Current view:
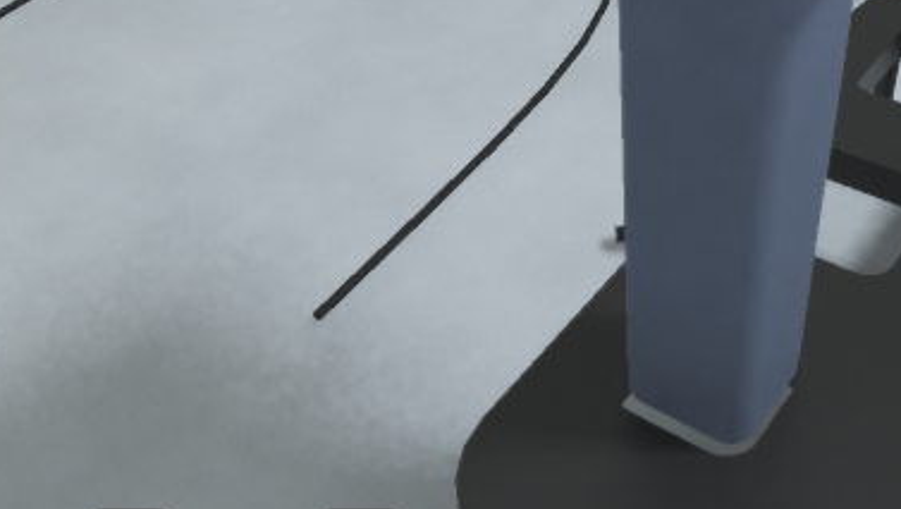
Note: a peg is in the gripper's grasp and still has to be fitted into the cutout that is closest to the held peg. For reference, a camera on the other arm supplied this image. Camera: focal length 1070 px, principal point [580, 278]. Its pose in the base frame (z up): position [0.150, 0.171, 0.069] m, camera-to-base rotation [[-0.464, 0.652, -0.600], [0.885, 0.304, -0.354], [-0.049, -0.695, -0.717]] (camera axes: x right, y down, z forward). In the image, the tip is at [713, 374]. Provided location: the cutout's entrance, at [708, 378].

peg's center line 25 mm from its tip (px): [721, 253]
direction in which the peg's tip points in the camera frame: [0.05, 0.69, 0.72]
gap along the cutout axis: 1.8 mm
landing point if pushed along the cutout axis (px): [712, 382]
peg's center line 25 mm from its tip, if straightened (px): [721, 253]
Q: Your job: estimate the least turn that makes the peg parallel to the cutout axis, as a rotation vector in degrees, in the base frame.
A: [0, 0, 0]
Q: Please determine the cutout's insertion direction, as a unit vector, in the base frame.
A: [0.00, 0.00, -1.00]
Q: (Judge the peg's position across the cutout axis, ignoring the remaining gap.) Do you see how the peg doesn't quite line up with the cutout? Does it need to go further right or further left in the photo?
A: It needs to go further left.
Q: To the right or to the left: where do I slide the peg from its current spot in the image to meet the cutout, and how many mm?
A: To the left, 0.7 mm
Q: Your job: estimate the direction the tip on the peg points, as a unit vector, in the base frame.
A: [0.00, 0.00, -1.00]
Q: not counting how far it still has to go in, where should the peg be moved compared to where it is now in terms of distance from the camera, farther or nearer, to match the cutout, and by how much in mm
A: farther, 0.7 mm
